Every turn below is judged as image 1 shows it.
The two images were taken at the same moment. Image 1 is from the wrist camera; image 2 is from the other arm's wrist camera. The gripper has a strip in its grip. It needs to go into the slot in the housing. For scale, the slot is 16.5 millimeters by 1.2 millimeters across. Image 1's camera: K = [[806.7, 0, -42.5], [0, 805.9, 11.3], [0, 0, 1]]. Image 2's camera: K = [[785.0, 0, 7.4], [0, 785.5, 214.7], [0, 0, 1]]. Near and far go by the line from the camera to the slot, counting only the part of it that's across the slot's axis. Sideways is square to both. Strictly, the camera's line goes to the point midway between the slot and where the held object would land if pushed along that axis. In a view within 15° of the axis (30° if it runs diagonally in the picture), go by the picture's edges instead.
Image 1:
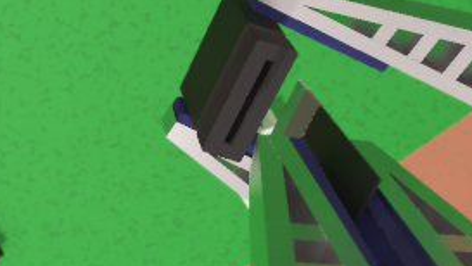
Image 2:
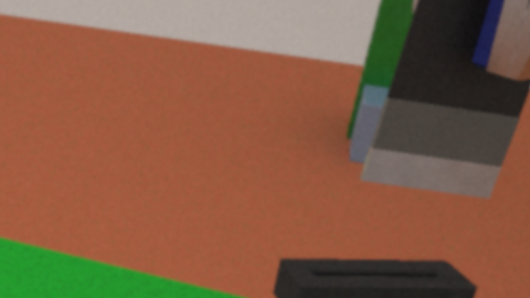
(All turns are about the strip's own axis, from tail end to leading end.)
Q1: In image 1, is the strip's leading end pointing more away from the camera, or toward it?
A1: away

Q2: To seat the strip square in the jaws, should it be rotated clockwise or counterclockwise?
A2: counterclockwise
